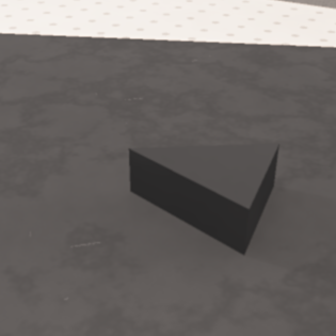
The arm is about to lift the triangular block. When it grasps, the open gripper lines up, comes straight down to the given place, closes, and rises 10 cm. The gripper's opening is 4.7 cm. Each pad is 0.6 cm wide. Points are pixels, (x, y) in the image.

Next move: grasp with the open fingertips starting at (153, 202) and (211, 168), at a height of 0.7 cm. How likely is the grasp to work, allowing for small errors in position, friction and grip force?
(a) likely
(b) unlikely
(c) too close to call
c
